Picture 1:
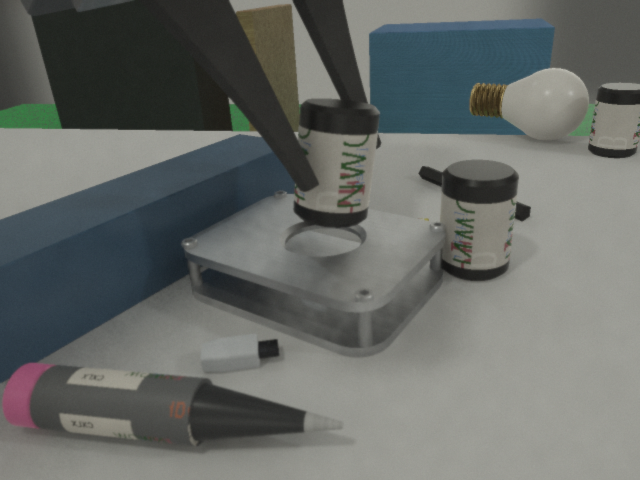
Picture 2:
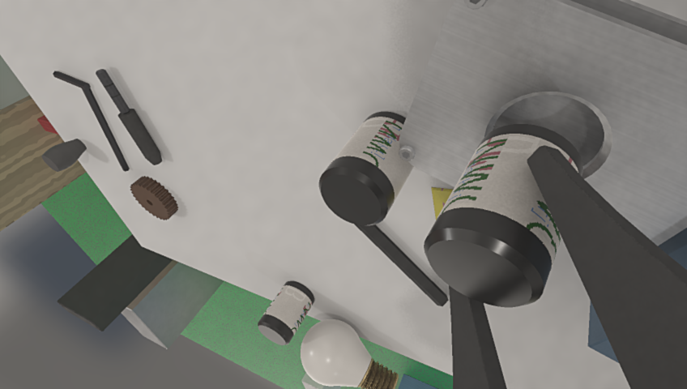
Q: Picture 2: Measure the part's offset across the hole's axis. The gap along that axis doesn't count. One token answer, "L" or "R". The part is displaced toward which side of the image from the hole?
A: L
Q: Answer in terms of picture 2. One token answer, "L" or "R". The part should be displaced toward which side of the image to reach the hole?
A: R
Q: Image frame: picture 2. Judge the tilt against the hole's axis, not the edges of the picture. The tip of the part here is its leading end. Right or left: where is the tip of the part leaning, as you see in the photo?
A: right
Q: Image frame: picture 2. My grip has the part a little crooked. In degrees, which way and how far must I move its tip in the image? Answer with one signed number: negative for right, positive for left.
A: 7°
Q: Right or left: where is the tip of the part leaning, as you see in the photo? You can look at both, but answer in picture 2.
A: right
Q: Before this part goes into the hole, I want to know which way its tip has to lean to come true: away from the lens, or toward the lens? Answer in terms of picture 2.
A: Away from the lens
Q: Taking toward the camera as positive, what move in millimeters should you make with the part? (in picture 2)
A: 0.9 mm
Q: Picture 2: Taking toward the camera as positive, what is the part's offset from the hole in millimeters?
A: -0.9 mm
